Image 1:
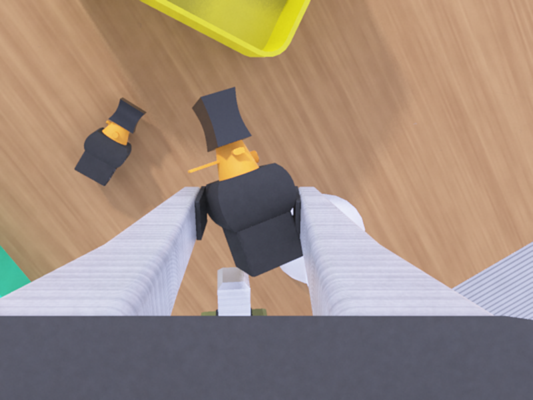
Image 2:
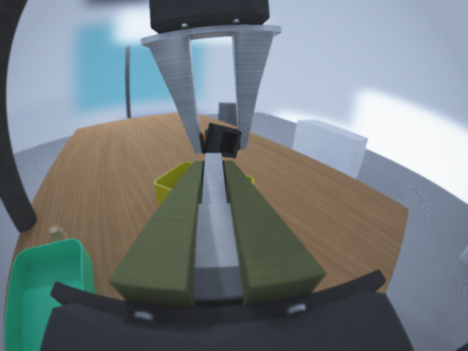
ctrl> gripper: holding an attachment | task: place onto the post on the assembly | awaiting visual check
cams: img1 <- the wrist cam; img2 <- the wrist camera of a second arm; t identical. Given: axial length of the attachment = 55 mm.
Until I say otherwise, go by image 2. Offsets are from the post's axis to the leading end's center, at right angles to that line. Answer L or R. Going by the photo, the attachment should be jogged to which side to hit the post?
L
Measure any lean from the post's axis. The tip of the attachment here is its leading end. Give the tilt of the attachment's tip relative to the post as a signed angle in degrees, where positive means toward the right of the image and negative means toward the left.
+19°
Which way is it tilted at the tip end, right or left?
right
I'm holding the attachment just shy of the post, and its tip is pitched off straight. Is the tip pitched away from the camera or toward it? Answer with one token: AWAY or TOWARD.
TOWARD
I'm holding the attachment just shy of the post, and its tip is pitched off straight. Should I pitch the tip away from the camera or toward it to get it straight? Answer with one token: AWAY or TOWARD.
AWAY
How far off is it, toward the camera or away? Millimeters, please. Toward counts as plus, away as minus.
+10 mm
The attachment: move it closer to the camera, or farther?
Farther
